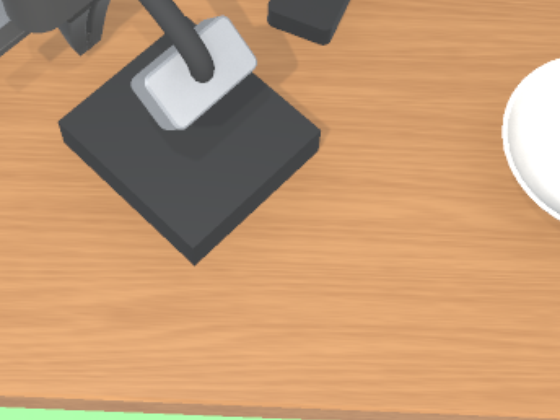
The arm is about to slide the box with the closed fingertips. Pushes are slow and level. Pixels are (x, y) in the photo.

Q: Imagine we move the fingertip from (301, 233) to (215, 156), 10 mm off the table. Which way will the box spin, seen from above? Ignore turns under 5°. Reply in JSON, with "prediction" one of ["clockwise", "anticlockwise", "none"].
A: {"prediction": "none"}
